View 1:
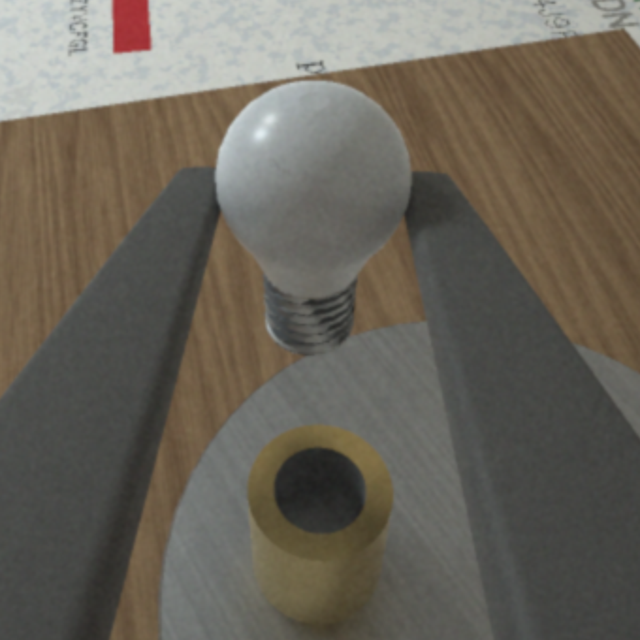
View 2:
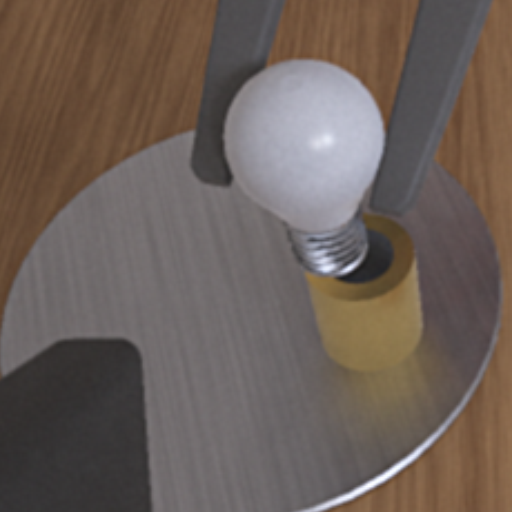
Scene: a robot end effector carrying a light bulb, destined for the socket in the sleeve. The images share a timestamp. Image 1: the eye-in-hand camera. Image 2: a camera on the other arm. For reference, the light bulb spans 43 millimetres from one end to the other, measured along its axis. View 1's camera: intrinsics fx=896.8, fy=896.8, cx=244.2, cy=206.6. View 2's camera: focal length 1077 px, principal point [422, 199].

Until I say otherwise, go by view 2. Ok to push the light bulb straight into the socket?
Not yet. Shift the light bulb 5.1 mm to the right and 15.4 mm away from the viewer. Then slide it straight in.
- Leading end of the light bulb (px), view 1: [309, 321]
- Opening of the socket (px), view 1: [319, 489]
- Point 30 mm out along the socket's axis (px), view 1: [324, 385]
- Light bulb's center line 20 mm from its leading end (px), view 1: [311, 231]
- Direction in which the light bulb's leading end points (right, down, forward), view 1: [0.03, 0.72, 0.69]
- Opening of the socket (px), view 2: [358, 255]
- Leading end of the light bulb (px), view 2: [330, 248]
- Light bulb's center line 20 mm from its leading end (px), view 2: [314, 178]
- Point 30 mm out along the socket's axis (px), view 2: [341, 157]
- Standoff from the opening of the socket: 22.8 mm
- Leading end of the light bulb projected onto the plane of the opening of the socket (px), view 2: [345, 319]
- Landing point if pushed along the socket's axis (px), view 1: [307, 401]
